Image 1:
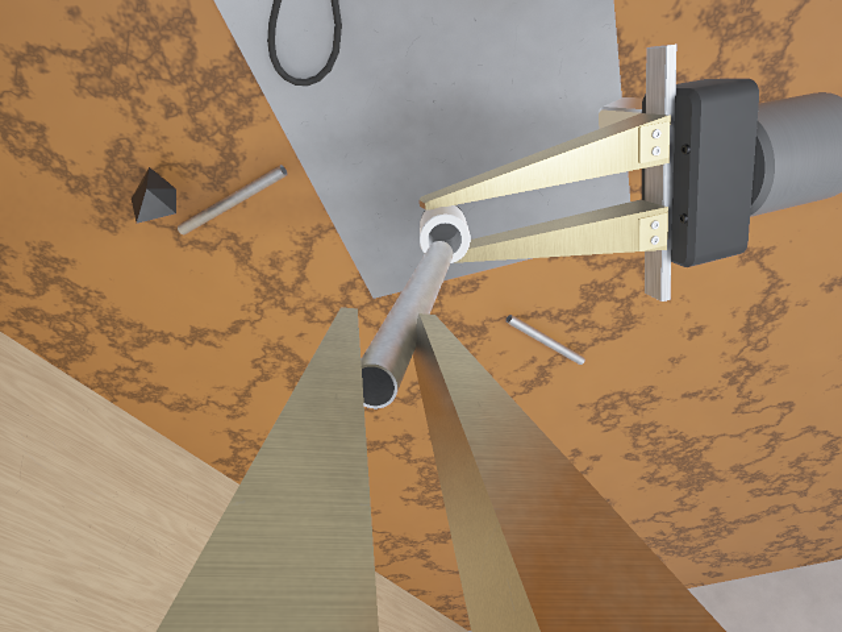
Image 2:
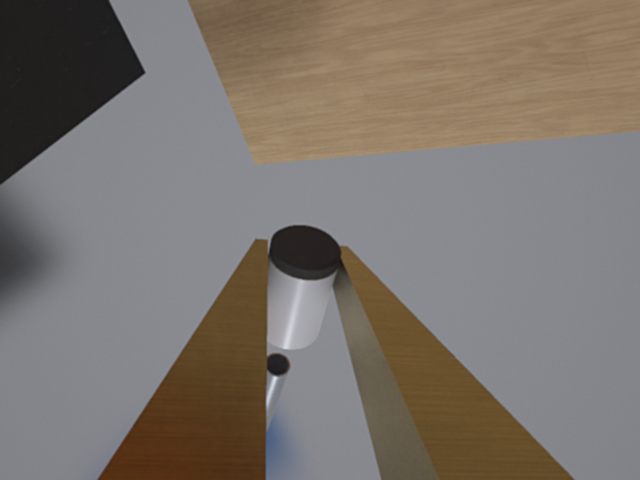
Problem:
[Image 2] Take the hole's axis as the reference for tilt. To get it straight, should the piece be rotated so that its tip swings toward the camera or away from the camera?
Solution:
Away from the camera
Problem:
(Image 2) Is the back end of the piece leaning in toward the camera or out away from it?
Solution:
away
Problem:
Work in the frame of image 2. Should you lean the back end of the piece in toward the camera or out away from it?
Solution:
toward
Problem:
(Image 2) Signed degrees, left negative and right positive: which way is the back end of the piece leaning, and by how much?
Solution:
-2.9°
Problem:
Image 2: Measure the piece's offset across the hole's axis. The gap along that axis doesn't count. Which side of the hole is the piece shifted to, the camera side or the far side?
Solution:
The far side, 2.5 mm.
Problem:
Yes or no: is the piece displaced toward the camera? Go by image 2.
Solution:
No
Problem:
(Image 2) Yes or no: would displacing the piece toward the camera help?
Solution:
Yes
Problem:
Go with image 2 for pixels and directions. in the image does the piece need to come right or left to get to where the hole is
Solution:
right
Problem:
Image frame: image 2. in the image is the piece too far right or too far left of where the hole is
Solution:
too far left
